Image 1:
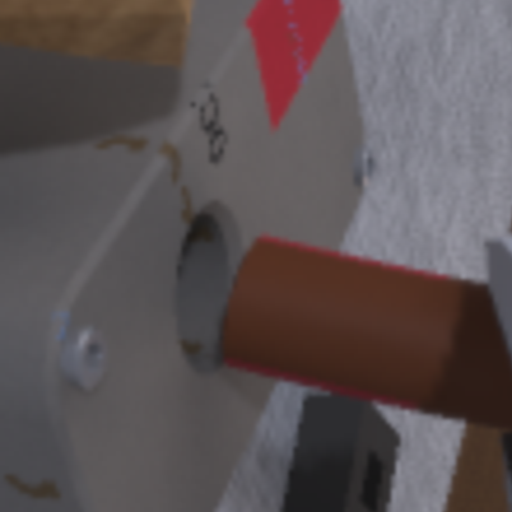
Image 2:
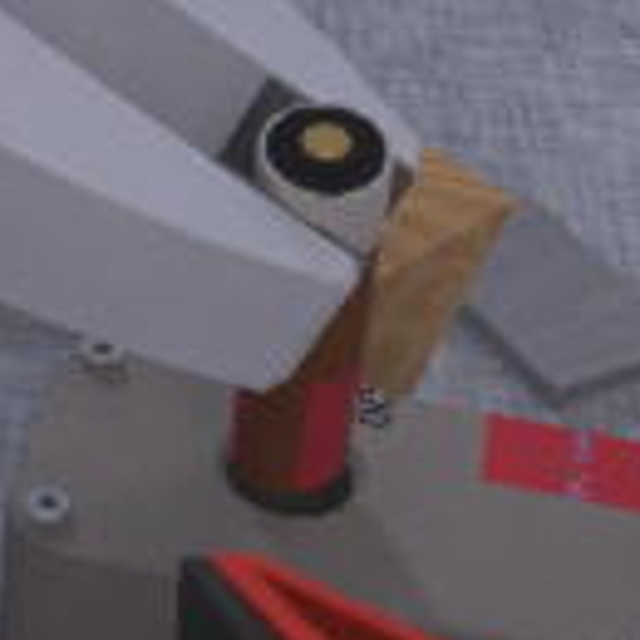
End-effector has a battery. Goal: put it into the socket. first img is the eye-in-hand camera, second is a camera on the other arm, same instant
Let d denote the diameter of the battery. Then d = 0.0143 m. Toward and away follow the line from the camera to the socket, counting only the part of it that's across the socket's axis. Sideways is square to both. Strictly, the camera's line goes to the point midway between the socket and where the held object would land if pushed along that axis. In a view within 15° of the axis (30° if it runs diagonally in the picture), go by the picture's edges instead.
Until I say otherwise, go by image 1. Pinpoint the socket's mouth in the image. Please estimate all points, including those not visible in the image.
(212, 288)
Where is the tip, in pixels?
(244, 300)
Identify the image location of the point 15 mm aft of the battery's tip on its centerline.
(387, 334)
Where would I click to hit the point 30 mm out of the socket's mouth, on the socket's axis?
(501, 300)
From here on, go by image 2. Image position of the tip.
(289, 445)
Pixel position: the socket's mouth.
(292, 466)
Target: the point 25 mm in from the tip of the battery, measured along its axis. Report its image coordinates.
(307, 307)
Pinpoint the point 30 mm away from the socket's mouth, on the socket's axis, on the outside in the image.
(328, 264)
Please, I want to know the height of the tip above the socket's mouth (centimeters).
0.4 cm
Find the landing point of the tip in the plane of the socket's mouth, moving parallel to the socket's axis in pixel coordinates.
(285, 468)
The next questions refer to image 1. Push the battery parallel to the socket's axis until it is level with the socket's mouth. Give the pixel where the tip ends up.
(210, 298)
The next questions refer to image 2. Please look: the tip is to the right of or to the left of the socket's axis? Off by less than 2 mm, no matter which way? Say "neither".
neither
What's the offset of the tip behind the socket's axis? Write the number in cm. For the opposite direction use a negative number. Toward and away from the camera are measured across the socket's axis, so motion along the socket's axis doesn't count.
-0.1
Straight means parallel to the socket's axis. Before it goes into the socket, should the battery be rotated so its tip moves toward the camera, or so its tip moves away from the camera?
It should be rotated so its tip moves toward the camera.
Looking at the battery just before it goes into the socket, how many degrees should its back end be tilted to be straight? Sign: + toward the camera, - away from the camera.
-13°
